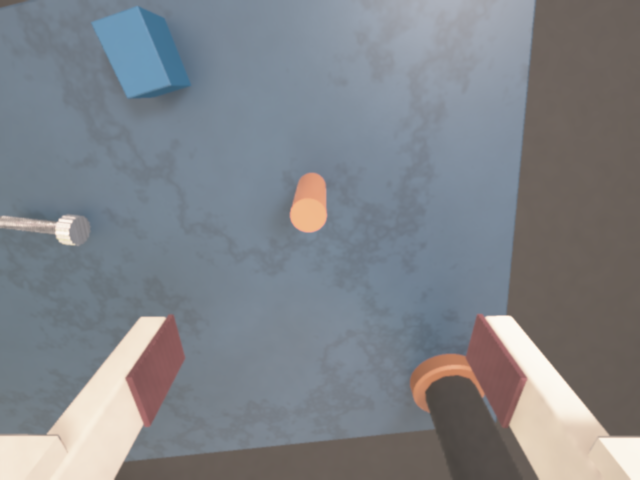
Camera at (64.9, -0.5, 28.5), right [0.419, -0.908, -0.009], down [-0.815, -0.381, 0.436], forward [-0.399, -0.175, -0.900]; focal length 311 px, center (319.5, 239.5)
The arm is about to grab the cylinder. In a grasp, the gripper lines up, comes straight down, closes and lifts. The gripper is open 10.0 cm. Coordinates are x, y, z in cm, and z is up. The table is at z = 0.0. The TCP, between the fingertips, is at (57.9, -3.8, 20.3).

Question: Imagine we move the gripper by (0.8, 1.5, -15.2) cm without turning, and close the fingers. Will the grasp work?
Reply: No

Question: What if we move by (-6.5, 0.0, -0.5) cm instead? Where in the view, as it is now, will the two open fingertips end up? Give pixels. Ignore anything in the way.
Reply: (149, 430) and (375, 431)
